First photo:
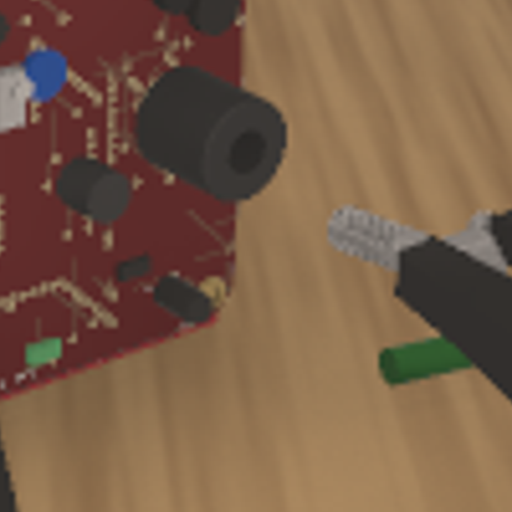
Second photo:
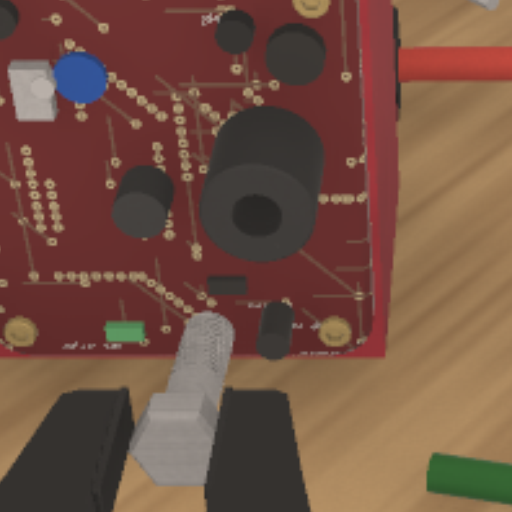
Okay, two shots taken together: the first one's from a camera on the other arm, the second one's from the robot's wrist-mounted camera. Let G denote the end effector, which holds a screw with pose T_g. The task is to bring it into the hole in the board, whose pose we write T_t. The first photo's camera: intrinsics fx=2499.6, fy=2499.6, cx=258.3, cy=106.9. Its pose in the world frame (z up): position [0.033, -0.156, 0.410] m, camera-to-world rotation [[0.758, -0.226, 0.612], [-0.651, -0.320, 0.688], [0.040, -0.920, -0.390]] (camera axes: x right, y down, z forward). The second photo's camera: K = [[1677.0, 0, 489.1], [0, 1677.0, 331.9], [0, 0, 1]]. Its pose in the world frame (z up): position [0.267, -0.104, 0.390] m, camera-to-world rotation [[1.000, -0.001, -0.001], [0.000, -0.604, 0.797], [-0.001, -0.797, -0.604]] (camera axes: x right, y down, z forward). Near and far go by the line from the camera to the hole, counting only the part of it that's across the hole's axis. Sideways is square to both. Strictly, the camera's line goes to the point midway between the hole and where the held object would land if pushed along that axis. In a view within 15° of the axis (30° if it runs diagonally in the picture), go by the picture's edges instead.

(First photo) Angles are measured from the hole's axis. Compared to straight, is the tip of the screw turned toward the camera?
No
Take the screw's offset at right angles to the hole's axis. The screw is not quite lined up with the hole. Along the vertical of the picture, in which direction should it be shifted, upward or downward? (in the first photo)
Upward
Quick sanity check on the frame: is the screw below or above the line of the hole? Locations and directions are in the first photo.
Below
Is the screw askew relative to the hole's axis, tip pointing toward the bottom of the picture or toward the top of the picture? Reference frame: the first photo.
down
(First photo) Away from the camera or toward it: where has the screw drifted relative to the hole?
Toward it
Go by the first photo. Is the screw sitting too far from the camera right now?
No
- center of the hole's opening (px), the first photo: [247, 152]
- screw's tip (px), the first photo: [343, 227]
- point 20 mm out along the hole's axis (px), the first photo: [347, 203]
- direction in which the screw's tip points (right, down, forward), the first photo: [-0.65, -0.22, 0.72]
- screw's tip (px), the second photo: [209, 332]
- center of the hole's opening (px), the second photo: [256, 215]
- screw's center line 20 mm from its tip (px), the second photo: [183, 428]
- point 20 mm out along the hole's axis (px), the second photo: [238, 308]
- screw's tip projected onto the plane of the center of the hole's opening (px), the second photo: [233, 225]
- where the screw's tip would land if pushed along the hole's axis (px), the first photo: [229, 167]
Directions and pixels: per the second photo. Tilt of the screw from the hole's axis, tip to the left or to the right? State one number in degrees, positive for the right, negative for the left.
1.5
